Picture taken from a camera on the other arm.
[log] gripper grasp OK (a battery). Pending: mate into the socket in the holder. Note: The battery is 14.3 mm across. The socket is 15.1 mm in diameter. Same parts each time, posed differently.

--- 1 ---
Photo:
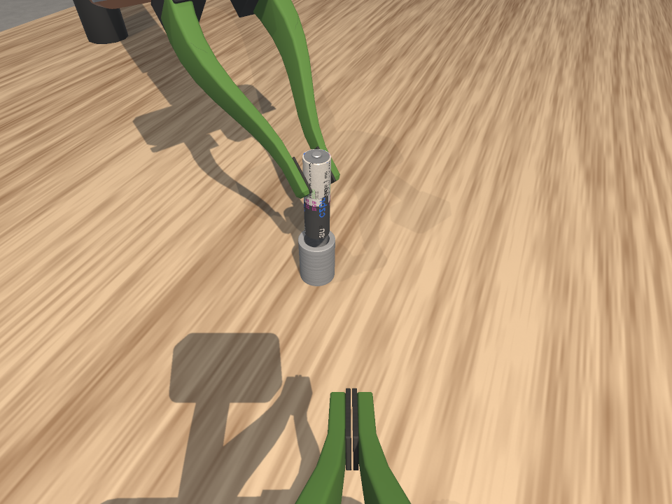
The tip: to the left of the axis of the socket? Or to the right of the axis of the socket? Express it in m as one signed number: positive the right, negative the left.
0.0003

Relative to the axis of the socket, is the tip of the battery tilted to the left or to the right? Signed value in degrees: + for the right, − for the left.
-1

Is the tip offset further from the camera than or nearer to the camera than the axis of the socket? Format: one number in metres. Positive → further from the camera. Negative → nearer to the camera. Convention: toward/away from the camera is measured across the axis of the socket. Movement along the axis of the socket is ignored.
0.0000

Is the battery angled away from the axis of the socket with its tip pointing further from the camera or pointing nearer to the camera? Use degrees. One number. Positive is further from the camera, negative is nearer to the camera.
0

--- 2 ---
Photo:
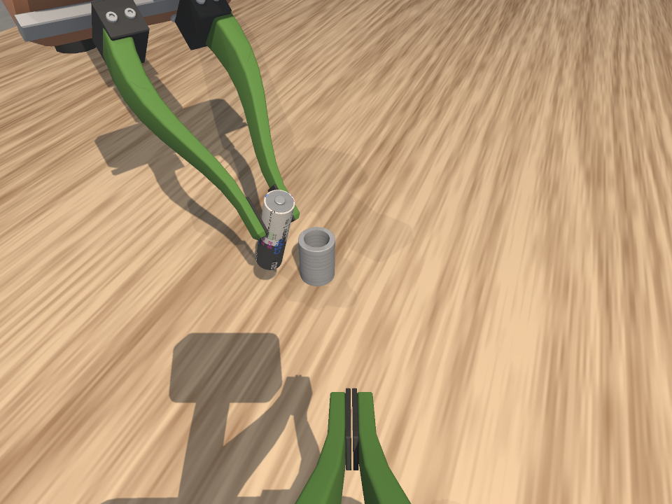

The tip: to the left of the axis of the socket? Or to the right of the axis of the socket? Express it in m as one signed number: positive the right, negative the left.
-0.0276

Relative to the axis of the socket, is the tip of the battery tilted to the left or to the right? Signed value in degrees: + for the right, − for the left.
-10

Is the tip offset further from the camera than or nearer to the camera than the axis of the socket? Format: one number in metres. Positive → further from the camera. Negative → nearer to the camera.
-0.0163

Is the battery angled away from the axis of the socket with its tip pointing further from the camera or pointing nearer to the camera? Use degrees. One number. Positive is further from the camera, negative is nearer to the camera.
13

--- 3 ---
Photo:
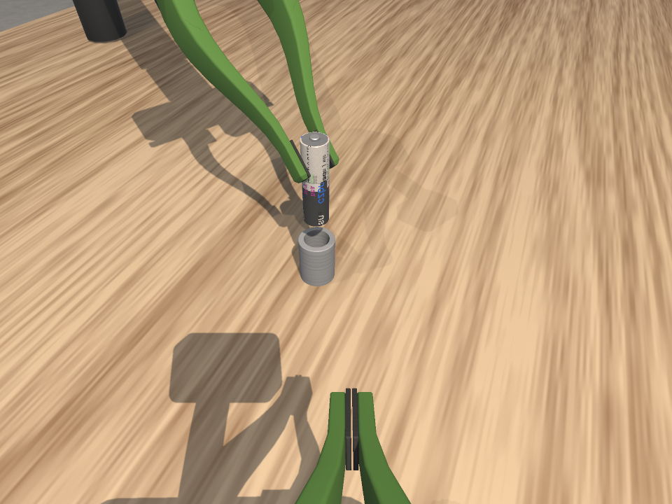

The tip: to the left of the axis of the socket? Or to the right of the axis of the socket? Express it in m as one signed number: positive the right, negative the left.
0.0000

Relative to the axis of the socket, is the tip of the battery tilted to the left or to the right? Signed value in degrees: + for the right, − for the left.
0

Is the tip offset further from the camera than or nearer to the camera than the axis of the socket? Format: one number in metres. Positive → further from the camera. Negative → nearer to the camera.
0.0000

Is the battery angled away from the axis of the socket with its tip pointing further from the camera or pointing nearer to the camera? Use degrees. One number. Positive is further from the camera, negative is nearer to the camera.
0

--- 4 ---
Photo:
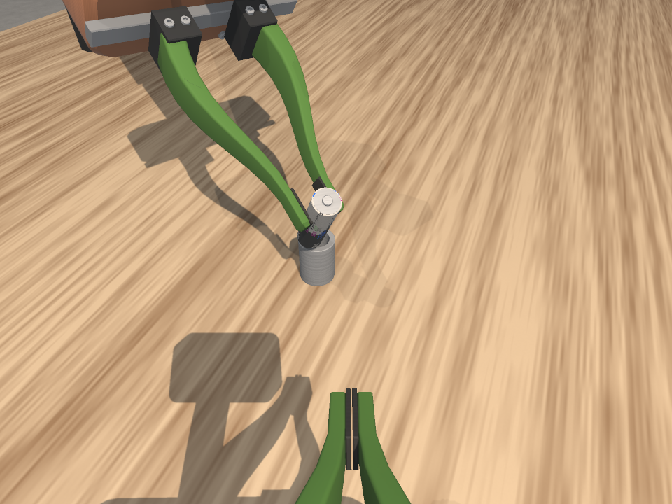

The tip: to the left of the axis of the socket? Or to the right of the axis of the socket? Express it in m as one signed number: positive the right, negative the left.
-0.0039

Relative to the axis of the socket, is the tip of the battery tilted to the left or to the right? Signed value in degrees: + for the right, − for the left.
-10

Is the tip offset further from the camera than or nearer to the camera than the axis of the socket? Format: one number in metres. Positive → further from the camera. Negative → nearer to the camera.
-0.0063

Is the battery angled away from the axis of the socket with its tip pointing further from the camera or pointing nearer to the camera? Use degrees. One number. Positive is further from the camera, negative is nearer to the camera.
29

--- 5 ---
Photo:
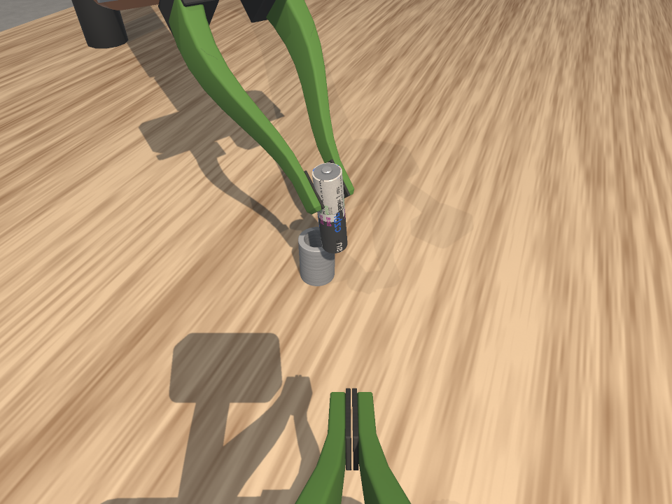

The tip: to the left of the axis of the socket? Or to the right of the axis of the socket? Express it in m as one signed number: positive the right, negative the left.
0.0102

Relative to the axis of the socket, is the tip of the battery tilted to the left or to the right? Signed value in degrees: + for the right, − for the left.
5

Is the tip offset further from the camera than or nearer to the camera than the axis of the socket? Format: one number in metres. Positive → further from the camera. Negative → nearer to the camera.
-0.0124

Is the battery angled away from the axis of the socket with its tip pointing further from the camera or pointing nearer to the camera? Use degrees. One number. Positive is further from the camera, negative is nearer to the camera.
3

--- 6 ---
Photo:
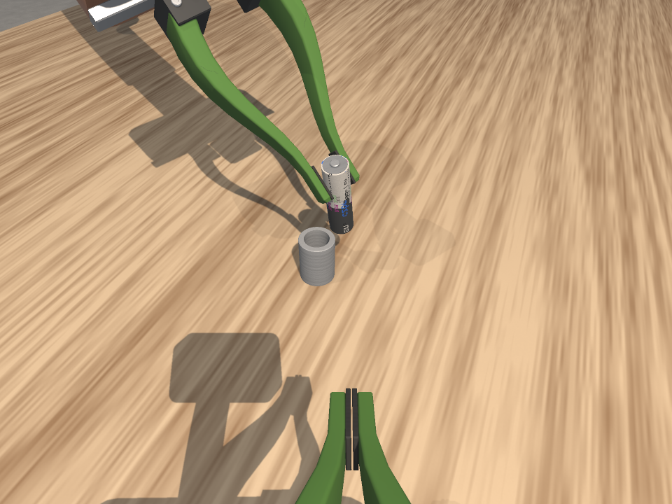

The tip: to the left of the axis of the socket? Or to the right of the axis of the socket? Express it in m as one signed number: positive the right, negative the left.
0.0146

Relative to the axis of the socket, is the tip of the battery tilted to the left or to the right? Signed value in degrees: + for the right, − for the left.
5

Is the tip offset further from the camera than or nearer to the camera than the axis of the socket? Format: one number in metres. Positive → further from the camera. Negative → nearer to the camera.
0.0093

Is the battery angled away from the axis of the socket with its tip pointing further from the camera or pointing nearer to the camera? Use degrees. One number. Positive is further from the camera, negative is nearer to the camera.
12

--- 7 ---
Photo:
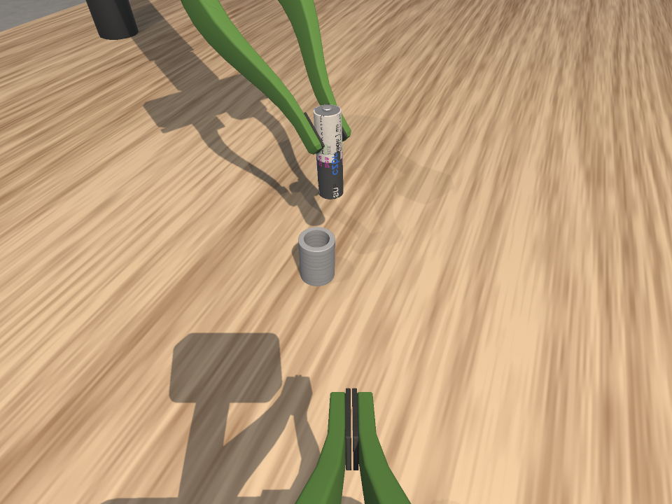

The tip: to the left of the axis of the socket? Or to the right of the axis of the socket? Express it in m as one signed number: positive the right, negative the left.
0.0085

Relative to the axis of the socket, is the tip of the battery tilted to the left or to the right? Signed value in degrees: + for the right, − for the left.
3

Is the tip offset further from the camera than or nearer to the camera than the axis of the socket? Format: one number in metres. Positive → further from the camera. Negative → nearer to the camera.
0.0167

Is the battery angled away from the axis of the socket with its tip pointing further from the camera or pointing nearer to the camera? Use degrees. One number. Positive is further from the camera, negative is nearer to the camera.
-3

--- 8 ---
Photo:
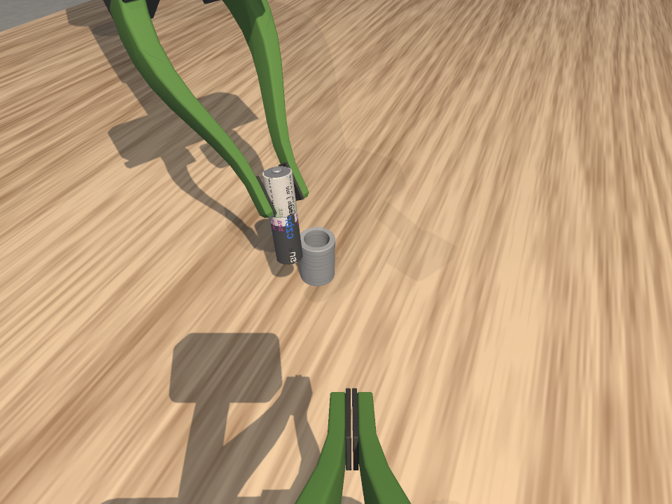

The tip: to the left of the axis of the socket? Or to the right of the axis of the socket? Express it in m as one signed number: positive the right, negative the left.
-0.0156

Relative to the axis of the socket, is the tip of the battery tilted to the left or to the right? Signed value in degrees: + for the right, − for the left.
4

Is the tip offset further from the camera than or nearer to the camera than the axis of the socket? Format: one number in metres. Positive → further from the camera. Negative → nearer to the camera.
-0.0196

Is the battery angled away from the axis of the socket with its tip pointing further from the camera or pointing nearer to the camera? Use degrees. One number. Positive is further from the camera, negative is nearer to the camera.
-11
